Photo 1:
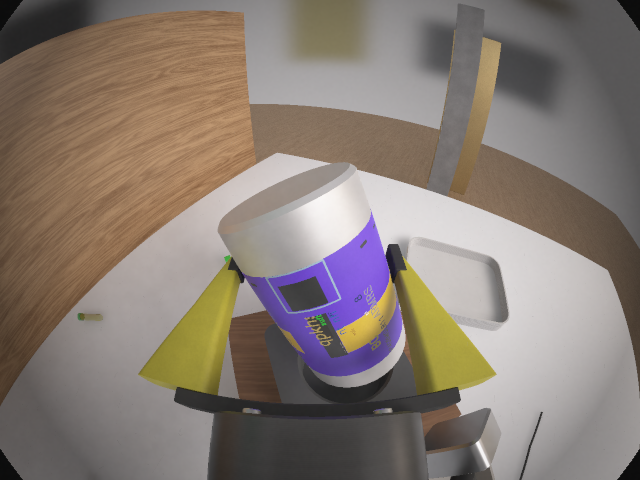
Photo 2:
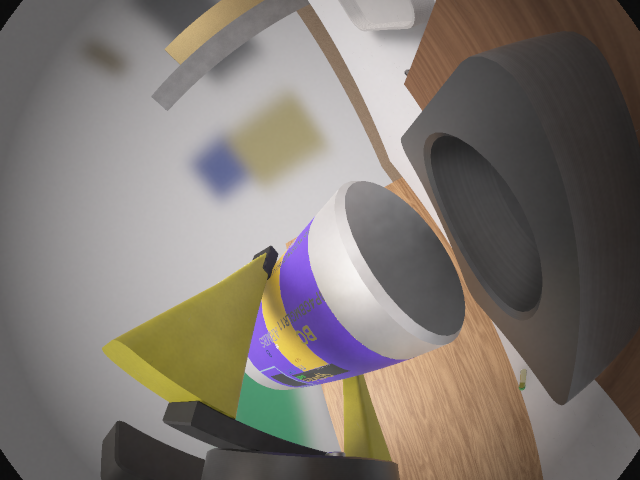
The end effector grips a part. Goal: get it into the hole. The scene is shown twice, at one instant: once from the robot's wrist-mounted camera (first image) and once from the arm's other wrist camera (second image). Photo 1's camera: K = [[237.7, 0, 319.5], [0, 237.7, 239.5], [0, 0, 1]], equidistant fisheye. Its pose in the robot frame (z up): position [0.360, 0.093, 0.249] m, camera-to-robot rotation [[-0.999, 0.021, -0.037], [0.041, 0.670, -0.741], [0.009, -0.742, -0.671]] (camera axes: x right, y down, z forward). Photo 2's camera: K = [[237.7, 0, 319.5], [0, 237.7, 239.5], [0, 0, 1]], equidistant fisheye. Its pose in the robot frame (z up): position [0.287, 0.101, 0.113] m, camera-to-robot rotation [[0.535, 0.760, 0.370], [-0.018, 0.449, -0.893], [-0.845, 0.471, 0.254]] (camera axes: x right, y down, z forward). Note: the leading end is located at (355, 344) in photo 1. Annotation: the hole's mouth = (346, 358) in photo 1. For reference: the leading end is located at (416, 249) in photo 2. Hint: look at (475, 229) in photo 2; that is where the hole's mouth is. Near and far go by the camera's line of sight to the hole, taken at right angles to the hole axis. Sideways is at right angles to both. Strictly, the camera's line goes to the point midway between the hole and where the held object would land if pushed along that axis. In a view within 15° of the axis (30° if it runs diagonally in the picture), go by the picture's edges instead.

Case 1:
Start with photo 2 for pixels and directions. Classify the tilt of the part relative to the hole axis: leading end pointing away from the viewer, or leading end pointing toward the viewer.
Toward
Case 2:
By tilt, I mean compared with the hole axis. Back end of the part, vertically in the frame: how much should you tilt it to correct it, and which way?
7°, up
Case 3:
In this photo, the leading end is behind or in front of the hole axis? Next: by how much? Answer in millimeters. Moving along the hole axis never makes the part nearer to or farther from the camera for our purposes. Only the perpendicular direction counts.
In front, 1 mm
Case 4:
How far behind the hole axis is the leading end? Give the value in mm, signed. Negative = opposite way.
-1
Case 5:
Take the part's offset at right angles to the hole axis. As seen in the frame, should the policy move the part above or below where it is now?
Below
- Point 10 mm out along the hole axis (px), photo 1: (348, 354)
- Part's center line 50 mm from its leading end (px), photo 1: (328, 287)
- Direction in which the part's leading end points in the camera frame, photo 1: [0.37, 0.84, 0.40]
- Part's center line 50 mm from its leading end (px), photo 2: (329, 309)
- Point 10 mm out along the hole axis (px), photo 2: (451, 243)
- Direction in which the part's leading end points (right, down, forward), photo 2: [0.55, -0.57, -0.61]
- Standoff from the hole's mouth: 22 mm
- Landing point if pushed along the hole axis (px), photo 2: (470, 218)
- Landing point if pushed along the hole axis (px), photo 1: (351, 355)
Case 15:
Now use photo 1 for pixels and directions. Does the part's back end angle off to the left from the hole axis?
Yes
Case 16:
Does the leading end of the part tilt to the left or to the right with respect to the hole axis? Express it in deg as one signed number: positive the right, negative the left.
27
